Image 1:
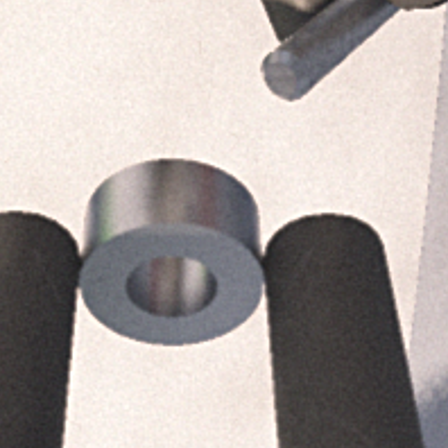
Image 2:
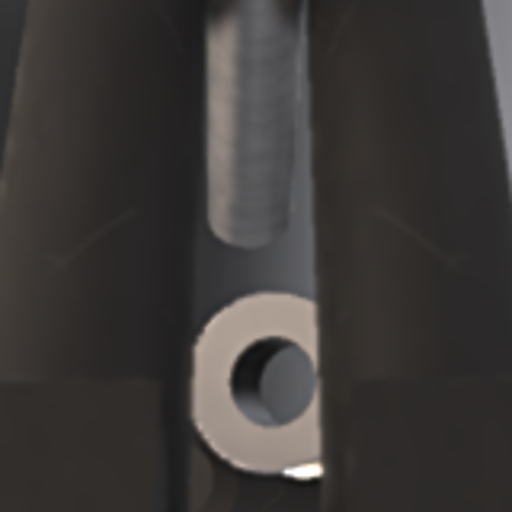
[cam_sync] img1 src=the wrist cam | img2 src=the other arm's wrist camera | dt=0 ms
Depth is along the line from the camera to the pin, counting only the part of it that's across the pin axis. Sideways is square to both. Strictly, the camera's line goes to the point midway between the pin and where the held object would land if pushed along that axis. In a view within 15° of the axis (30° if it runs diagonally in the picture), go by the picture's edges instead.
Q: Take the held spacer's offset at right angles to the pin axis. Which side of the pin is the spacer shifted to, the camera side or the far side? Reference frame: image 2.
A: The far side, 3 mm.
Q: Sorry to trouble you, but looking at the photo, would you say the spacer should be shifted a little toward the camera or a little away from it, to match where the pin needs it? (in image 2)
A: toward
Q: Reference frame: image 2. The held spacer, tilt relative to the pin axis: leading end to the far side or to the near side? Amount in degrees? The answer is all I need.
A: near side, 28 deg
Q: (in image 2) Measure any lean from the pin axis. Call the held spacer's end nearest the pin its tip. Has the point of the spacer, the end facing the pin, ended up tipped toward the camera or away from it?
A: Toward the camera
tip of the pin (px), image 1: (280, 79)
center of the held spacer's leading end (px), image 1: (172, 221)
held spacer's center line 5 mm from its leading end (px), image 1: (171, 259)
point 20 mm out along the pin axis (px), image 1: (186, 159)
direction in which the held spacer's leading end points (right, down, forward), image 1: [0.00, -0.71, 0.70]
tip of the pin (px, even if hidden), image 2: (249, 221)
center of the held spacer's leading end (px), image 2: (272, 381)
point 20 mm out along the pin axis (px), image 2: (245, 359)
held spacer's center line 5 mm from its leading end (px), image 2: (290, 385)
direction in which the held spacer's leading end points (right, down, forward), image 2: [-0.34, -0.31, -0.89]
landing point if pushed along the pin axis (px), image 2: (282, 191)
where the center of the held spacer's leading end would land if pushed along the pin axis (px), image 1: (309, 97)
